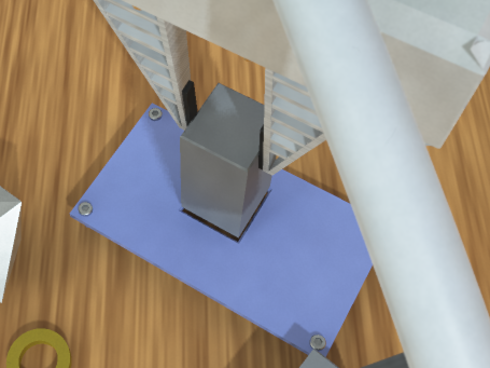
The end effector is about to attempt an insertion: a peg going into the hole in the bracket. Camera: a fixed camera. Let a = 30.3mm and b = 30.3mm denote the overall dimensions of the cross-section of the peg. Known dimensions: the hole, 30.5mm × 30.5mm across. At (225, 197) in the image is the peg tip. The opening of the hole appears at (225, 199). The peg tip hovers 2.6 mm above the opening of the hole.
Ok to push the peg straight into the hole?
Yes. It's lined up and straight, so guide it straight in.
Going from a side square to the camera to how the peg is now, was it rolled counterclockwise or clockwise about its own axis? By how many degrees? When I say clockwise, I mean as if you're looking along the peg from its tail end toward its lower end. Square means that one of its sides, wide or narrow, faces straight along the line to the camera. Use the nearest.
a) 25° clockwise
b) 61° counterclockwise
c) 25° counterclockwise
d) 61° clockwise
a
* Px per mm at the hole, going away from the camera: 1.9
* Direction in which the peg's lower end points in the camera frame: [0.02, 0.50, 0.86]
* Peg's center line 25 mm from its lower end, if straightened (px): (228, 171)
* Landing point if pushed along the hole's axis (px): (225, 199)
